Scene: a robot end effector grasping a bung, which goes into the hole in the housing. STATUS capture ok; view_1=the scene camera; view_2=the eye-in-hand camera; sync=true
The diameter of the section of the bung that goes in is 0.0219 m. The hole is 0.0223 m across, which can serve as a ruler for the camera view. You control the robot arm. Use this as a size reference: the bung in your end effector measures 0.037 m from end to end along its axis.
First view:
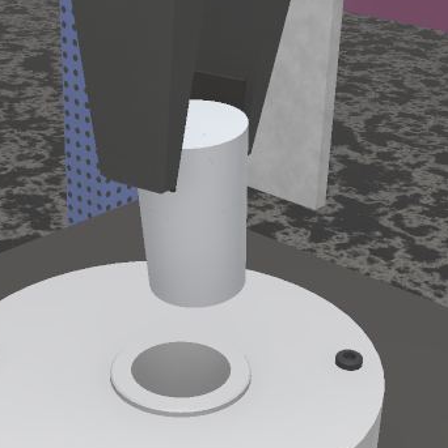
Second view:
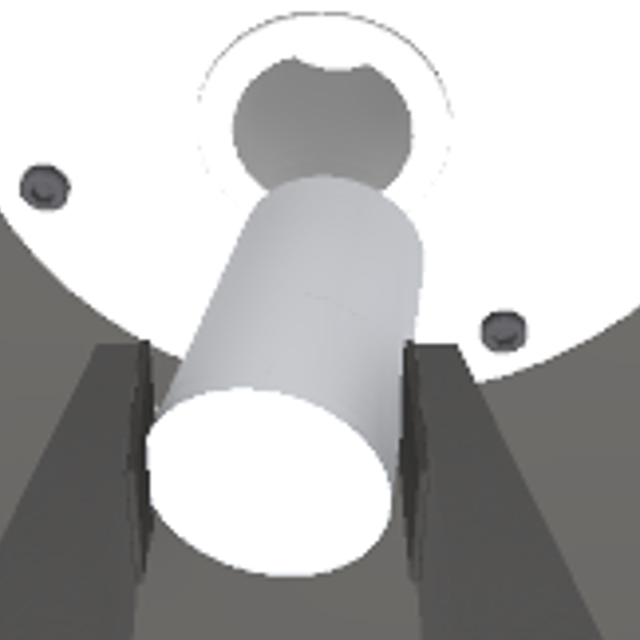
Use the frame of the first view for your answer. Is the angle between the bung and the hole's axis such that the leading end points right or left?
right
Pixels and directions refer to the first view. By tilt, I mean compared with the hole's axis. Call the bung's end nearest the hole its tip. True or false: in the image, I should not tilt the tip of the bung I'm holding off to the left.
False
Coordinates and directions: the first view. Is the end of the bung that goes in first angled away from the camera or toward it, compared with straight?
away
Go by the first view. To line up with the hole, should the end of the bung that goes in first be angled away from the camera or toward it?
toward
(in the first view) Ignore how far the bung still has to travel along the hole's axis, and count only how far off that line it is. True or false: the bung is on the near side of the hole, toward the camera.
False
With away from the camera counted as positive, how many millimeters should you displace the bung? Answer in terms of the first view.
-0.8 mm
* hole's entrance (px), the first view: [181, 368]
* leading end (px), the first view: [197, 279]
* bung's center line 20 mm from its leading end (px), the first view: [193, 198]
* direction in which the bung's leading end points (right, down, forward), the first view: [0.01, 0.87, 0.50]
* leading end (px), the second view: [332, 256]
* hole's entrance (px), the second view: [322, 134]
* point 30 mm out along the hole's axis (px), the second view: [306, 281]
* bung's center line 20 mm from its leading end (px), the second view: [298, 370]
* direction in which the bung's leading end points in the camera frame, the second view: [0.20, -0.60, 0.78]
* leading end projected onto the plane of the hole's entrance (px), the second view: [341, 150]
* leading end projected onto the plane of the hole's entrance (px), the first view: [195, 366]
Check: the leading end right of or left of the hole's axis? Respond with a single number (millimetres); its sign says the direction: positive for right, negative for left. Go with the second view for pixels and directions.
2.5
